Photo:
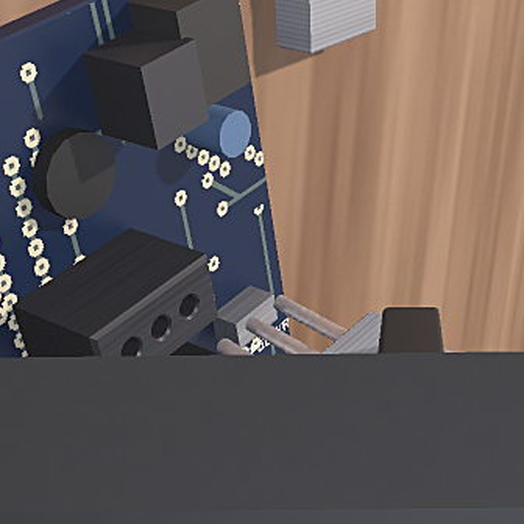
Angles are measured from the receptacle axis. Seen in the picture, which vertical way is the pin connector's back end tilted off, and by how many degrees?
Down, 7°
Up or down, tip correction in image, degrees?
Down 7°
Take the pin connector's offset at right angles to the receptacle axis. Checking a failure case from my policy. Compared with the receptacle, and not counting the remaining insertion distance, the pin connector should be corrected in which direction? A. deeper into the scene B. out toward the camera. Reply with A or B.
B
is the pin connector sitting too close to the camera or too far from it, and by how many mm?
too far from the camera, 5.1 mm
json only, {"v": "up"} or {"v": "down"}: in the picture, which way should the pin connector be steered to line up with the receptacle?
{"v": "down"}
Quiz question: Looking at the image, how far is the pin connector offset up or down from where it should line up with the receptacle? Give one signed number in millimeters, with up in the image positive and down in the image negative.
+3.1 mm
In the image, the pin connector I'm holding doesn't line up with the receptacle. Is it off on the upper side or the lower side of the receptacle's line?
upper
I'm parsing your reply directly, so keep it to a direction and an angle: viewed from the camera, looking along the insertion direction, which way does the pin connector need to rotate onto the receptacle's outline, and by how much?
clockwise 3°
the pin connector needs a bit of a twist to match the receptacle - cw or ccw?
cw
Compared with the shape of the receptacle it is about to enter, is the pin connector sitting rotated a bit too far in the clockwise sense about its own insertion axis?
No
